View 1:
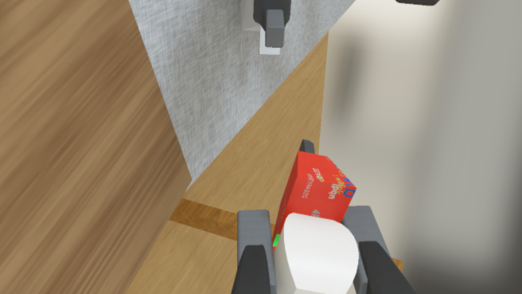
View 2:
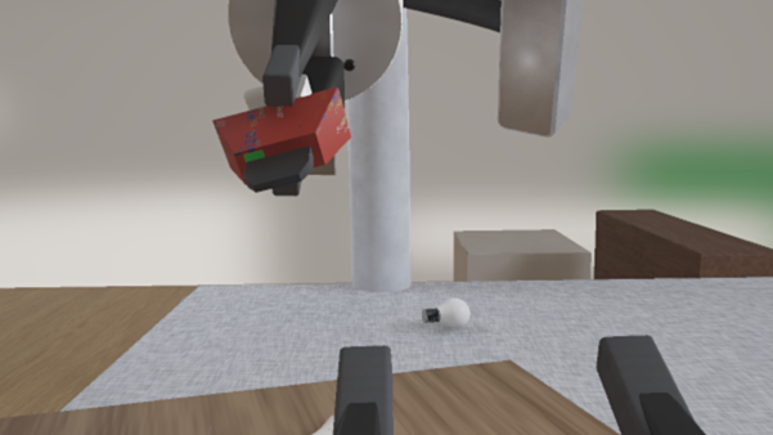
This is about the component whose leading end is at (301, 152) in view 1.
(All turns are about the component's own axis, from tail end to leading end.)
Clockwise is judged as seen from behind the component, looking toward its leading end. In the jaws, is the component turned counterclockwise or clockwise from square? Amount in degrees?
Clockwise, 14°

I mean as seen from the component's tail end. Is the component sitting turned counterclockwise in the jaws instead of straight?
No
